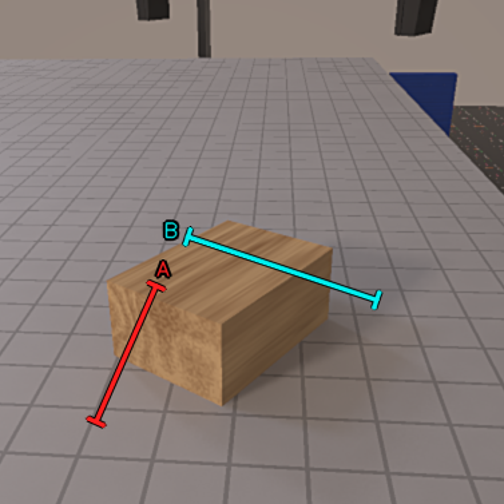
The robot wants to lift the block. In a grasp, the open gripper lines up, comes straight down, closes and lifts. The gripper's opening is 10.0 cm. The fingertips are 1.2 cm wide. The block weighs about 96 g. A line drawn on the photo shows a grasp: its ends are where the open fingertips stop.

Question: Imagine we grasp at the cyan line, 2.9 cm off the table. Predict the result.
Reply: It's held firmly, and lifts cleanly.
